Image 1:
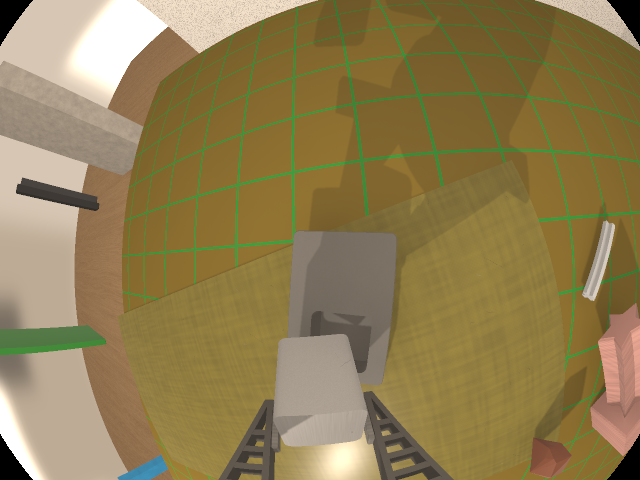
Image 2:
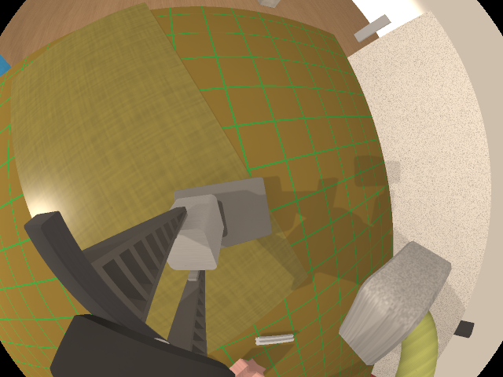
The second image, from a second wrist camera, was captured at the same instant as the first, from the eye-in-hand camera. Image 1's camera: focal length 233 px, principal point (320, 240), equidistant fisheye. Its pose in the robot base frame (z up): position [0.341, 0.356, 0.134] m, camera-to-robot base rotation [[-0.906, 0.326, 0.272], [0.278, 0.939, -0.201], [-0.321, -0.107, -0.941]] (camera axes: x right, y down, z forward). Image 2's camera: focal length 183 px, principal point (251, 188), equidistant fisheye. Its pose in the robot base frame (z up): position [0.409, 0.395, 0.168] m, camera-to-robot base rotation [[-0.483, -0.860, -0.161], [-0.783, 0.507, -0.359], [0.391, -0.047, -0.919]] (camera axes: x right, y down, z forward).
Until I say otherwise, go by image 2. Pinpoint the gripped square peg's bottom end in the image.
(199, 215)
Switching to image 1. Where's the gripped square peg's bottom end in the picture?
(315, 359)
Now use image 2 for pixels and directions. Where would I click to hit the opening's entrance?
(206, 221)
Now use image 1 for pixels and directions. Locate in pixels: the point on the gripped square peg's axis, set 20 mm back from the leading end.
(318, 392)
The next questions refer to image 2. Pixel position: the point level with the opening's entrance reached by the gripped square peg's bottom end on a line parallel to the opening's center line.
(197, 213)
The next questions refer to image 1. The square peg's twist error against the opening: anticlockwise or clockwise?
The twist error is anticlockwise.
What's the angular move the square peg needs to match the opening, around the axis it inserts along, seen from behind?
3 degrees clockwise
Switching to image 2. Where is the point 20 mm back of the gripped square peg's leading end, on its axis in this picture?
(193, 232)
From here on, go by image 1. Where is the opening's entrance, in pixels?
(338, 342)
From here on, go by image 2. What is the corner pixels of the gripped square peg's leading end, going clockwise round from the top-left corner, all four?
(174, 199), (215, 193), (224, 230), (187, 233)
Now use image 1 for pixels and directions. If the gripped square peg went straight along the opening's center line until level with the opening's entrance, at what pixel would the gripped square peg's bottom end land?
(323, 350)
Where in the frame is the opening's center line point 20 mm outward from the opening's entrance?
(327, 356)
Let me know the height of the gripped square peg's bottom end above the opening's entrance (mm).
12.9
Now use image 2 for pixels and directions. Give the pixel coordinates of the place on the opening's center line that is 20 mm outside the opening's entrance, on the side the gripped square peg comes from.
(211, 225)
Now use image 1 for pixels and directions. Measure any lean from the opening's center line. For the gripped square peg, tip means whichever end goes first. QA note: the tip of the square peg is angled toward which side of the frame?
Left
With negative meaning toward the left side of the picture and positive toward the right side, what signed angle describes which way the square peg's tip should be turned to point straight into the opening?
+21°
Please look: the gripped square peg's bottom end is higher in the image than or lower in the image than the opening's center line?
lower
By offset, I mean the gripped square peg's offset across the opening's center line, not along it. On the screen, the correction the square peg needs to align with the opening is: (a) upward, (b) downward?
(a) upward
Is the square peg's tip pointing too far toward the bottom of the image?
No
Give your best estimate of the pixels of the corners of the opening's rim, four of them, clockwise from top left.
(311, 309), (372, 316), (365, 374), (308, 364)
